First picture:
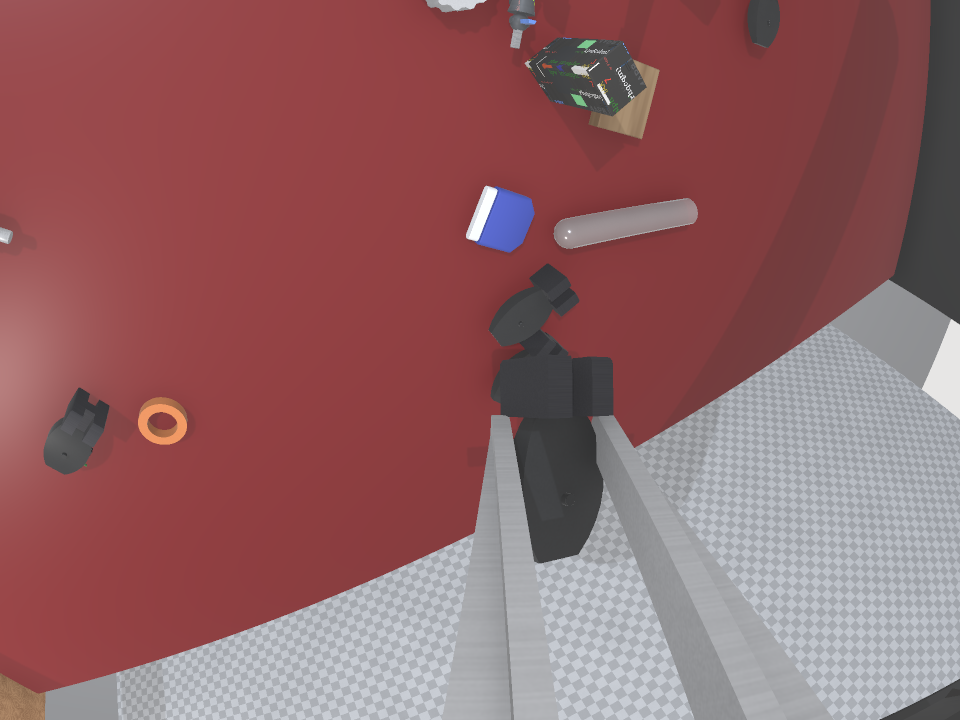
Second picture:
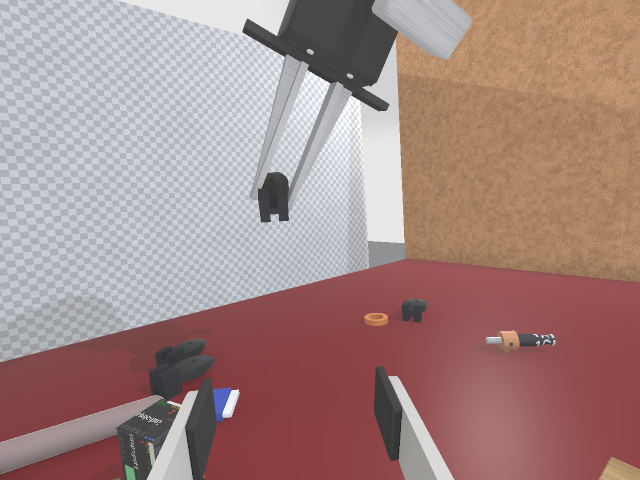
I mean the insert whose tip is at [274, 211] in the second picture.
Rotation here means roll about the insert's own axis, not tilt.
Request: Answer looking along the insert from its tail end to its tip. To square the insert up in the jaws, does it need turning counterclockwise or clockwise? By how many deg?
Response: counterclockwise, 28.4°
